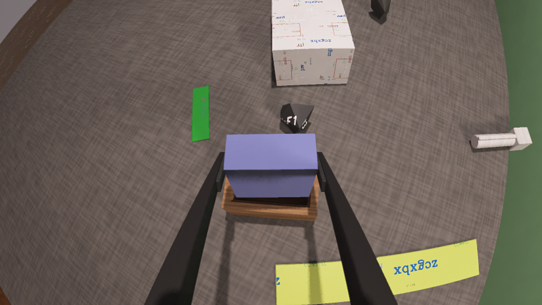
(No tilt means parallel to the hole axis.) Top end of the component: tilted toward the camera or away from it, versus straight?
Away
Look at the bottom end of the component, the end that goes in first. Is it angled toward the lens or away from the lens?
toward
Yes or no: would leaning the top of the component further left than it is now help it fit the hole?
yes
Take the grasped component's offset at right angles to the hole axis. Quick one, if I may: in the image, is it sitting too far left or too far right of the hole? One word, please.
right
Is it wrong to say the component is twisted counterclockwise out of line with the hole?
No
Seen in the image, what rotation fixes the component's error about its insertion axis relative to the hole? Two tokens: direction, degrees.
clockwise 6
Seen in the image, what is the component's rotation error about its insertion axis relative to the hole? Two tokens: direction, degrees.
anticlockwise 6
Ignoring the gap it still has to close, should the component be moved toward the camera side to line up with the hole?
No
